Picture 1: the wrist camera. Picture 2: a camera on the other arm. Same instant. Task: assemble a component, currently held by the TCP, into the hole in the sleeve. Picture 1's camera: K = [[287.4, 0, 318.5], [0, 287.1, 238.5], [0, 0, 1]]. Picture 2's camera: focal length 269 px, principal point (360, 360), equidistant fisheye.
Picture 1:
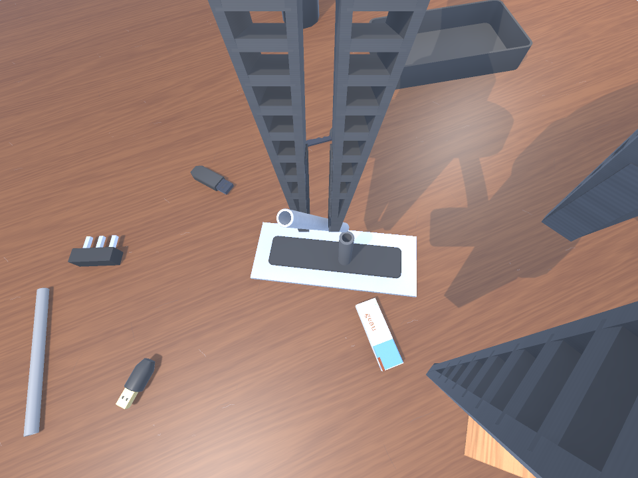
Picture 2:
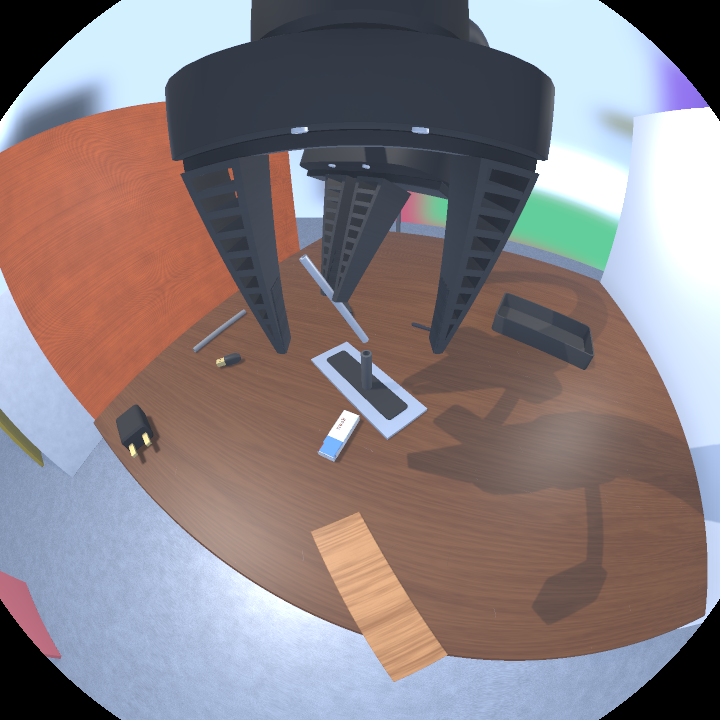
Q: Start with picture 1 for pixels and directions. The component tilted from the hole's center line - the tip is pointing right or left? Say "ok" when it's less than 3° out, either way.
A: right
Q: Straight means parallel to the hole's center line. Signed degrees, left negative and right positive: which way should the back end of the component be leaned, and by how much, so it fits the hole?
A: +12°
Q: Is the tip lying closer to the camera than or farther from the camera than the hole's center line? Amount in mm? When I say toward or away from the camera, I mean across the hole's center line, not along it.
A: 1.2 mm farther
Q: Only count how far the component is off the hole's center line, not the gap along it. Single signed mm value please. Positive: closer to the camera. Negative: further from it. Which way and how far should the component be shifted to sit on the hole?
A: 1.2
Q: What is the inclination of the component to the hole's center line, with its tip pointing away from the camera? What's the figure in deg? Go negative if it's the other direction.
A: 25
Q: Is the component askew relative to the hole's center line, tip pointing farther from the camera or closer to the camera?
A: farther
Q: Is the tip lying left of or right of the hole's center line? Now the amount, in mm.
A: 2.3 mm left
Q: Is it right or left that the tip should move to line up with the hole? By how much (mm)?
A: 2.3 mm right
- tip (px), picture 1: (344, 227)
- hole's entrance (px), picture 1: (346, 237)
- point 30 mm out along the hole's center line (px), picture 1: (348, 217)
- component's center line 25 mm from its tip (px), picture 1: (335, 226)
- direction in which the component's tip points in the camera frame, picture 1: [0.30, 0.00, 0.95]
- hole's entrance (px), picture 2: (366, 353)
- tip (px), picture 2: (365, 340)
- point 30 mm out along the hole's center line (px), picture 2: (365, 326)
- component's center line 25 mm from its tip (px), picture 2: (351, 321)
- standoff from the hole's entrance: 13.3 mm
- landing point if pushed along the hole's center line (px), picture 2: (365, 351)
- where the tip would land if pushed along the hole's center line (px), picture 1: (343, 235)
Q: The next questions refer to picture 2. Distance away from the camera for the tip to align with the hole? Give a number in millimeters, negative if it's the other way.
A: -2.6
